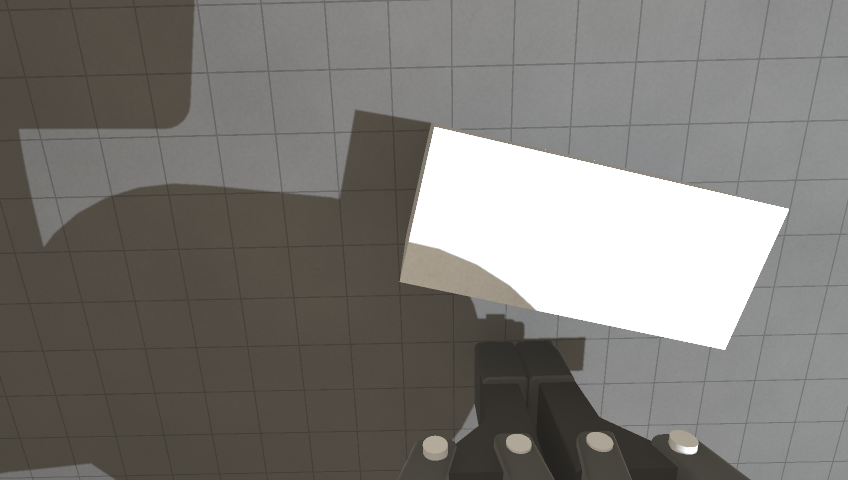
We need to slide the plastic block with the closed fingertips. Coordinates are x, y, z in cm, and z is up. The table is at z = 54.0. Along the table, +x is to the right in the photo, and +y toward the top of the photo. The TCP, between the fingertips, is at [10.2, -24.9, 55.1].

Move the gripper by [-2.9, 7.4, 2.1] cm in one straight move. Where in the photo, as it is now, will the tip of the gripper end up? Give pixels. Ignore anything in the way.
[399, 81]

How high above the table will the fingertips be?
3.2 cm

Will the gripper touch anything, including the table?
Yes
